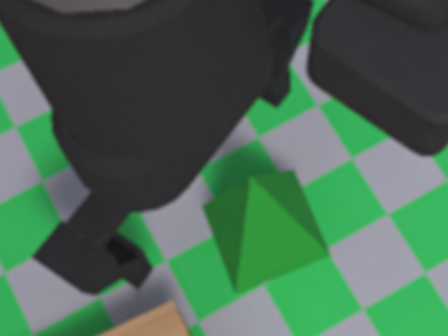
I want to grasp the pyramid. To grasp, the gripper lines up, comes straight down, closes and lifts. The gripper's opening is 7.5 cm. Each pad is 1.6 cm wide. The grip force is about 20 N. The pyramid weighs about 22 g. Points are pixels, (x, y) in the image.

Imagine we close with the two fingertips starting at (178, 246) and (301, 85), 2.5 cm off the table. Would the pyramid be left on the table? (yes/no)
yes
